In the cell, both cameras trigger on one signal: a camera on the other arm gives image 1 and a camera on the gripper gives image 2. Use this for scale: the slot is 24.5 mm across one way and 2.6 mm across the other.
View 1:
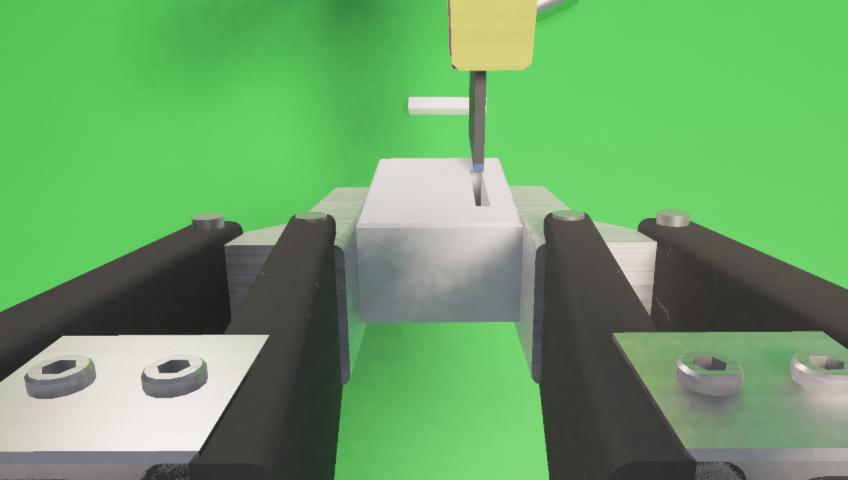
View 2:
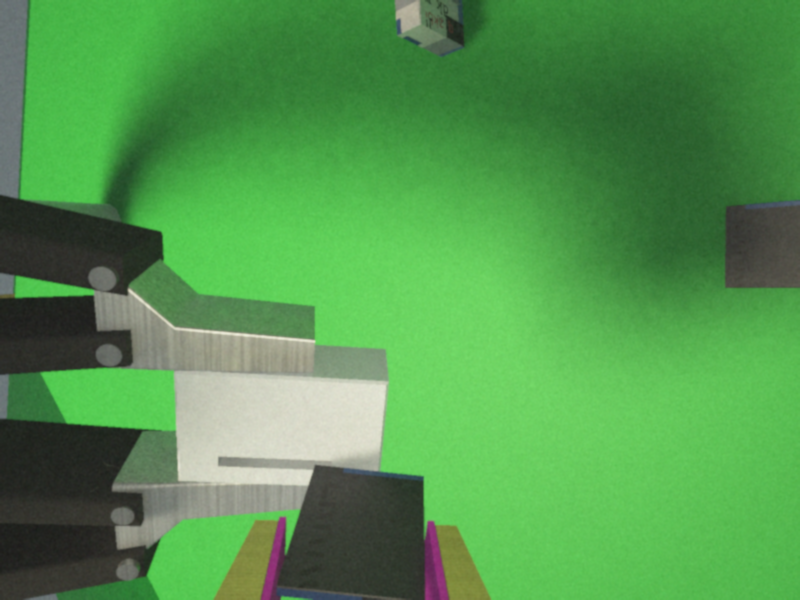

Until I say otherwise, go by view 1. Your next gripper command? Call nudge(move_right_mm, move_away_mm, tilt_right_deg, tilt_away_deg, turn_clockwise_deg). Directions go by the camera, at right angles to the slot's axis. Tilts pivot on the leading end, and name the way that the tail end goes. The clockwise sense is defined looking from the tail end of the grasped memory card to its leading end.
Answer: nudge(0.8, -20.6, 0, 6, 0)
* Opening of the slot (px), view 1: (478, 186)
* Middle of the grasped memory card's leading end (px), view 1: (475, 153)
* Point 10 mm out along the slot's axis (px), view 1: (479, 134)
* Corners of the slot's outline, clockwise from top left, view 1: (469, 170), (481, 169), (490, 206), (475, 206)
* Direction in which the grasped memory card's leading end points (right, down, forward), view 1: [0.01, 0.89, 0.45]
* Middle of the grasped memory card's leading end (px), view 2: (369, 473)
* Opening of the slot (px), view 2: (275, 463)
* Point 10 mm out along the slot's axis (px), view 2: (267, 494)
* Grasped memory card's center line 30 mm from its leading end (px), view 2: (351, 589)
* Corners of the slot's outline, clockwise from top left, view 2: (217, 456), (331, 460), (331, 470), (218, 466)
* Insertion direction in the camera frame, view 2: [-0.07, -0.31, 0.95]
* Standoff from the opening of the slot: 2 mm
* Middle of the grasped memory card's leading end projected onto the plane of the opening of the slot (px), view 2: (368, 469)
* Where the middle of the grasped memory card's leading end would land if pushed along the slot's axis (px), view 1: (475, 160)
